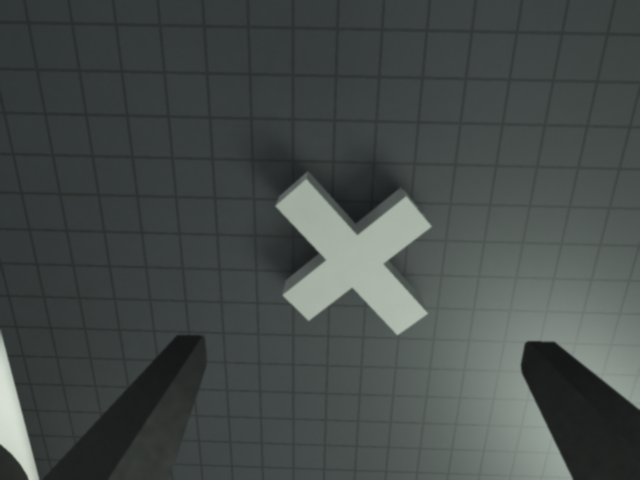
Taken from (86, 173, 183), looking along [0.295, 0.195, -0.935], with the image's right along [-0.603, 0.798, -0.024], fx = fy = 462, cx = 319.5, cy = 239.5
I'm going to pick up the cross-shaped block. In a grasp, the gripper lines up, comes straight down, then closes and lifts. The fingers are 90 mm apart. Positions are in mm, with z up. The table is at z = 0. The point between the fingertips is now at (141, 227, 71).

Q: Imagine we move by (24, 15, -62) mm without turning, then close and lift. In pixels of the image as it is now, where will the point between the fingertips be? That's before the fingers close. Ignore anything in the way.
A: (345, 322)

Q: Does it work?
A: No
